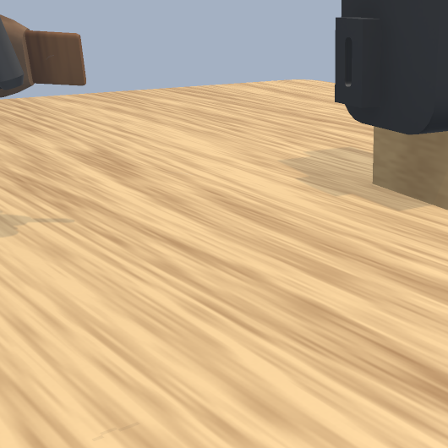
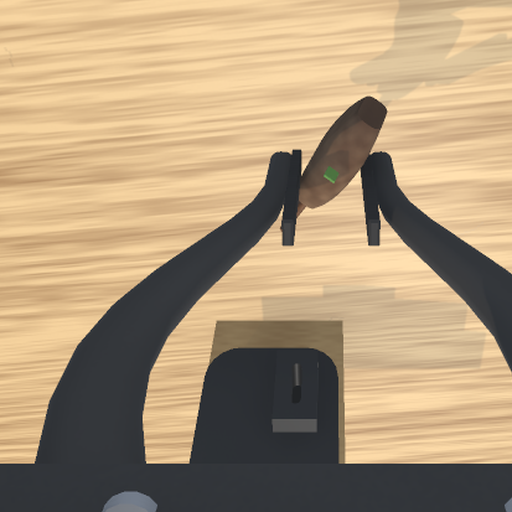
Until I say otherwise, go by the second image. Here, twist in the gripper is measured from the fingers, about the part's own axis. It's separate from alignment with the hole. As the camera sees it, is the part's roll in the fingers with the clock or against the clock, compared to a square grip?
with the clock
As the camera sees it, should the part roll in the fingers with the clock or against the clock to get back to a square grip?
against the clock
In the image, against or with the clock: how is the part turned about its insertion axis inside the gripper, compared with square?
with the clock
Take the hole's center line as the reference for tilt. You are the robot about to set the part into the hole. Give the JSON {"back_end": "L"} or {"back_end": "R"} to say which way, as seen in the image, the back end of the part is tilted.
{"back_end": "R"}
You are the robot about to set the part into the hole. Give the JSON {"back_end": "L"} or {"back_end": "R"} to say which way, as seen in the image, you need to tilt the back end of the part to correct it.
{"back_end": "L"}
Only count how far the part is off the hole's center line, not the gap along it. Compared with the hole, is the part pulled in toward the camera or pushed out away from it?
Pulled in
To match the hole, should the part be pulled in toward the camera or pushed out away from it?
Pushed out
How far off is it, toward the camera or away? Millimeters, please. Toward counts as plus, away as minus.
+2.4 mm
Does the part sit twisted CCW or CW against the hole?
It sits twisted 17° CW.
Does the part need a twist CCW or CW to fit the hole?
It needs a 17° twist CCW.
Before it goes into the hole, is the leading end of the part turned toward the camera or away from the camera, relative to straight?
away
